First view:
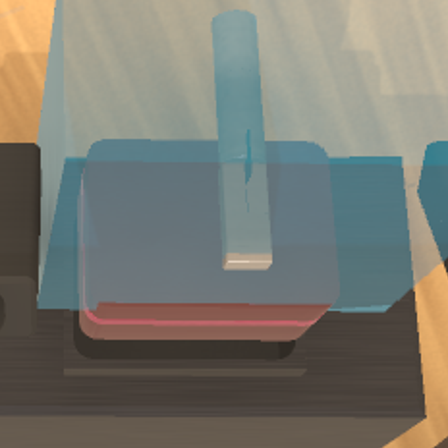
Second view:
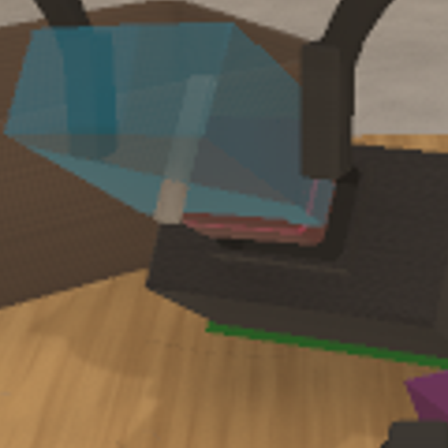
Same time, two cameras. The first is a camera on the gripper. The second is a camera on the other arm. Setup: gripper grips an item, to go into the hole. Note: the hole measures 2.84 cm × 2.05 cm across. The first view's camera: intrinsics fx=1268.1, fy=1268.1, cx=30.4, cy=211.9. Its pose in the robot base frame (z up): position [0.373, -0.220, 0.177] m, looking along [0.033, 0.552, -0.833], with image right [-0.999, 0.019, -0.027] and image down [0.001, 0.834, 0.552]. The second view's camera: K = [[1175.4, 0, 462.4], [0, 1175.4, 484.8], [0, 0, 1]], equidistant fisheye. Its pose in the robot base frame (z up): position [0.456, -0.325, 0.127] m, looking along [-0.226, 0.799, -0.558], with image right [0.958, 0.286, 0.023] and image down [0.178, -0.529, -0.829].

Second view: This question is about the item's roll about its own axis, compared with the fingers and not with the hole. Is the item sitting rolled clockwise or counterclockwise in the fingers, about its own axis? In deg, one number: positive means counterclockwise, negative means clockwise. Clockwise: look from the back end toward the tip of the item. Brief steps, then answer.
Across its tip, its midline runs from [262, 239] to [282, 150]
Square in the fingers, that would run from [261, 239] to [282, 150]
So it's rolled about 1° counterclockwise
Answer: 1
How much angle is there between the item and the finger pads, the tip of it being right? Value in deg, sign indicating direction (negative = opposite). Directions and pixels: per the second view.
4
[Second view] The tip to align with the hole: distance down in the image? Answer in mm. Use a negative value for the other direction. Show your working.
Tip at [272, 194], hole at [286, 206]
Gap along the axis ≈ 8.0 mm
Pushed straight in, it lands at [286, 206]
Its miss has a component of 0.3 px up in the image
Scale that way ≈ 4.65 px/mm
Offset = 0.3 / 4.65 = 0.1 mm
Answer: 0.1
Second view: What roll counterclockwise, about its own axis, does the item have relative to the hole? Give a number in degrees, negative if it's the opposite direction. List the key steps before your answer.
Across its tip, its midline runs from [262, 239] to [282, 150]
Matched to the hole, that would run from [261, 239] to [282, 150]
So it's rolled about 1° counterclockwise
Answer: 1
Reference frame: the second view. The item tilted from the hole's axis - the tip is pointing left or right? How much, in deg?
right, 4°
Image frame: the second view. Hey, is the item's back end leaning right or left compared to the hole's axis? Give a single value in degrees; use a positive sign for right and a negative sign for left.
-4
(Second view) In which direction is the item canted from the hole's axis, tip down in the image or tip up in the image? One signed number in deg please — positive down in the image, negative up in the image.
1
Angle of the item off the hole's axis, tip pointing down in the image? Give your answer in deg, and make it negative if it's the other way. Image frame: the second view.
1
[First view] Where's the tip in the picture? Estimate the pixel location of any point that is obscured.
[188, 264]
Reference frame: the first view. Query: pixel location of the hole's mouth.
[182, 282]
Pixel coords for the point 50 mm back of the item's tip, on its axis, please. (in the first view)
[278, 99]
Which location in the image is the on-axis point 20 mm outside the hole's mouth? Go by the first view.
[196, 234]
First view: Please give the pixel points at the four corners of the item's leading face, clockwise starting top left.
[81, 192], [288, 194], [298, 339], [84, 337]
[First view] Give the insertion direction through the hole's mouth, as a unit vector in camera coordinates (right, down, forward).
[0.03, 0.33, 0.94]
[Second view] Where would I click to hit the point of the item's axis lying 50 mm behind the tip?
[140, 98]
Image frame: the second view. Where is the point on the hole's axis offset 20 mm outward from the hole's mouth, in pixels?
[249, 175]
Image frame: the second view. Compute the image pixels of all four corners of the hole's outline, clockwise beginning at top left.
[235, 154], [362, 166], [341, 263], [213, 247]
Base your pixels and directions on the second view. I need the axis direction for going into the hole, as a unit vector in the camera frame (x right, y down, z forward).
[0.21, 0.08, 0.97]
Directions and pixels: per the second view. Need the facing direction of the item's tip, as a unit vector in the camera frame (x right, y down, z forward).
[0.28, 0.09, 0.95]
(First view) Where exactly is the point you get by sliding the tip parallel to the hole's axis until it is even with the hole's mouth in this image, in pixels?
[183, 282]
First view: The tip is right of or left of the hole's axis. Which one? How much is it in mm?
right, 0.1 mm
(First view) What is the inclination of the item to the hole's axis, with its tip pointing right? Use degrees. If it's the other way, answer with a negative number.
-4
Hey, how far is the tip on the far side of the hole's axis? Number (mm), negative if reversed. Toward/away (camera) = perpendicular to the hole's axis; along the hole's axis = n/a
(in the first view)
0.0
